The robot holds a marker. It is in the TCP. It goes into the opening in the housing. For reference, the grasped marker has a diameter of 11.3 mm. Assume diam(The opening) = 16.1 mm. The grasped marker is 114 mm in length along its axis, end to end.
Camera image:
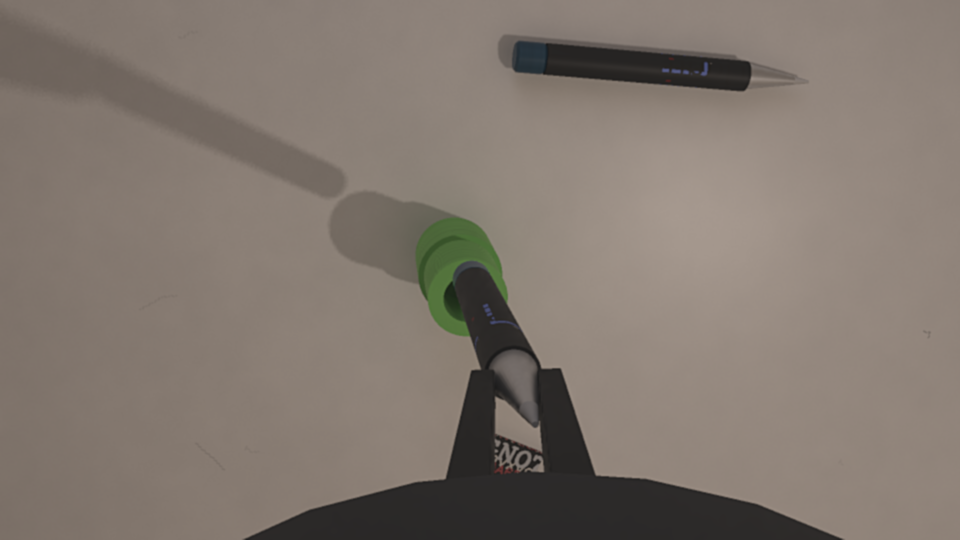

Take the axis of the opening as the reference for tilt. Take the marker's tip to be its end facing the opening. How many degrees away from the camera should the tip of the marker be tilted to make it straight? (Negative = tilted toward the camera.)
-4°

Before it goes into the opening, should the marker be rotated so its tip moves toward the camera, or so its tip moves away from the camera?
It should be rotated so its tip moves toward the camera.

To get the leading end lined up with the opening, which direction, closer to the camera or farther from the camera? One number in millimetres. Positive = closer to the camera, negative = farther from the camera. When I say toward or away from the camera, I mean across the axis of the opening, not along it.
-11.6

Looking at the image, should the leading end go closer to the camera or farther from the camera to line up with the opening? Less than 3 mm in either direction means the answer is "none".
farther
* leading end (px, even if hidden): x=471, y=278
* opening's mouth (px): x=468, y=298
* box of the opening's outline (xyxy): [443, 275, 492, 321]
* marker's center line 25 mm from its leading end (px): x=479, y=297
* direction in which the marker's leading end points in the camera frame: [-0.10, -0.20, 0.97]
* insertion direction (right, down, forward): [-0.11, -0.27, 0.96]
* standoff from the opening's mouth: 17.6 mm
